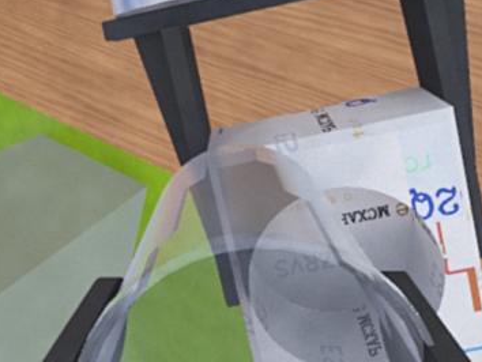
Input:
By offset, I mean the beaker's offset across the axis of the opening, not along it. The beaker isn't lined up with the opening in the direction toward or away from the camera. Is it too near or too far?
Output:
Too near
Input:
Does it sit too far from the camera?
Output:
No.
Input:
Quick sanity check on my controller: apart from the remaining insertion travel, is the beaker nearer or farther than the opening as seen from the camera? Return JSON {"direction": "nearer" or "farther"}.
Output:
{"direction": "nearer"}
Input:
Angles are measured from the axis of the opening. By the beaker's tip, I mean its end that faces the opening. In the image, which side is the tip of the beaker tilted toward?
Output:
Left
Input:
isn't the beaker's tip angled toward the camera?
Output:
no
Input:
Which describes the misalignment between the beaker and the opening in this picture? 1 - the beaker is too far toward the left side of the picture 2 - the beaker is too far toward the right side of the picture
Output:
1
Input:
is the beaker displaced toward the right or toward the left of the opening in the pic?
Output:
toward the left
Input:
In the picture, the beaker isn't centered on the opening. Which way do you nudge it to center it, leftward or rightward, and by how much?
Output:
Rightward, 25.3 mm
